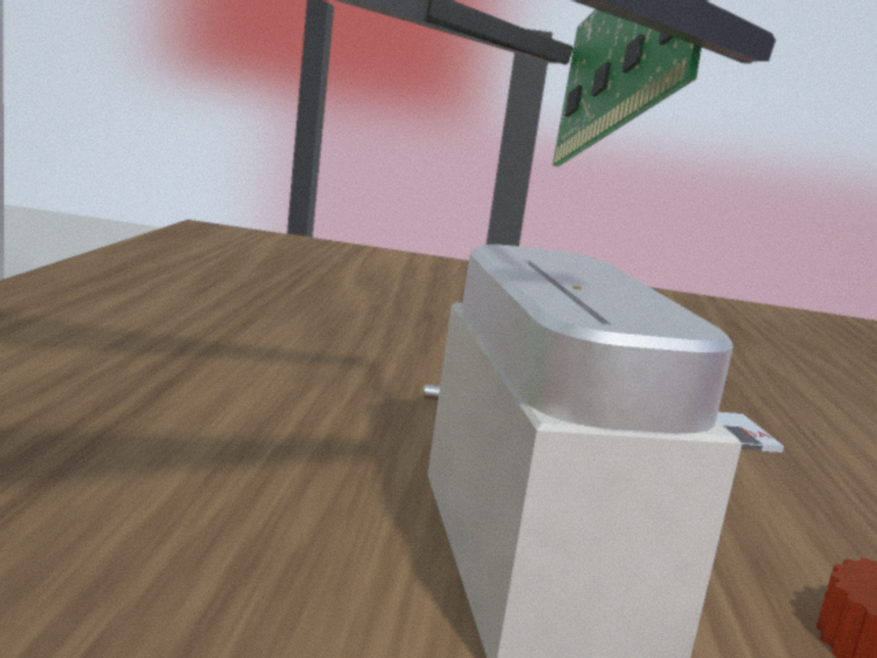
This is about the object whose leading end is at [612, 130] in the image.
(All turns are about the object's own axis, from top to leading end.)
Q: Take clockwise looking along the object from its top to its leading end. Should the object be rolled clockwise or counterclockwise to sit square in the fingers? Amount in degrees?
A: counterclockwise, 11°
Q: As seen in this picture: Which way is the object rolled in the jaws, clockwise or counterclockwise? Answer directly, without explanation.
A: counterclockwise
